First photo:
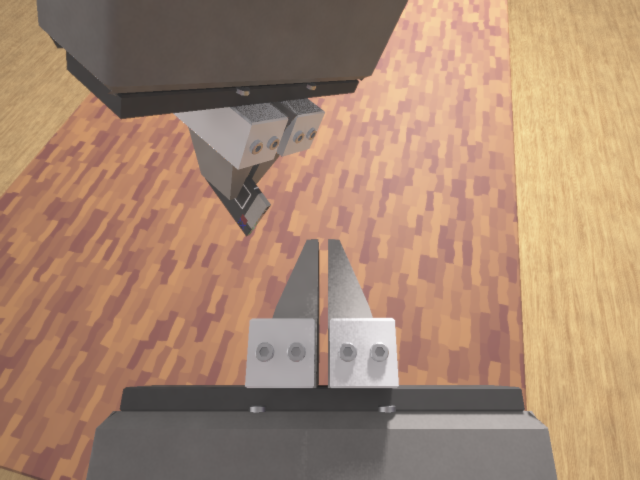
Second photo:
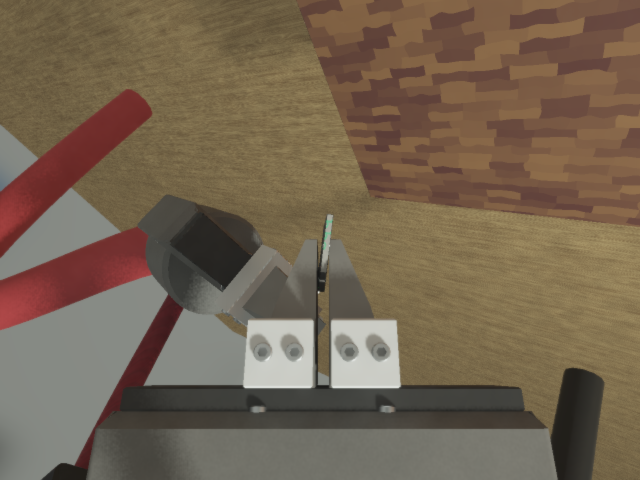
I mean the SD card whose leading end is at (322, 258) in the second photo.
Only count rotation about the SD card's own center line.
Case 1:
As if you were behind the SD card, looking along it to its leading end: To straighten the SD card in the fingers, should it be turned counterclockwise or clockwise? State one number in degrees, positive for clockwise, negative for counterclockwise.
-7
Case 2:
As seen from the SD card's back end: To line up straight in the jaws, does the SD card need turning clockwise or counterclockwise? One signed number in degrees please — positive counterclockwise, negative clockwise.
+7
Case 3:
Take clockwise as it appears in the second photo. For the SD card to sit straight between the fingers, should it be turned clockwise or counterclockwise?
counterclockwise
